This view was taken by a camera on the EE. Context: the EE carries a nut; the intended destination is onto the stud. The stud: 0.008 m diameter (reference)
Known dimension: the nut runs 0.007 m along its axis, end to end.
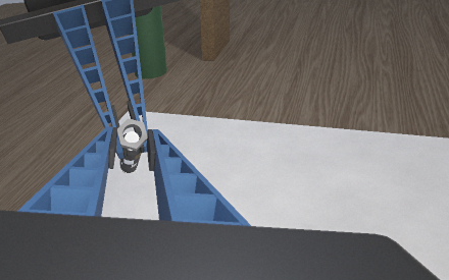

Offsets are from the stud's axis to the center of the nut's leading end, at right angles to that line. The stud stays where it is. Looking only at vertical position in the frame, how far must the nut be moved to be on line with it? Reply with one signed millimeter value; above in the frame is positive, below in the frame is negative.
+4.1 mm
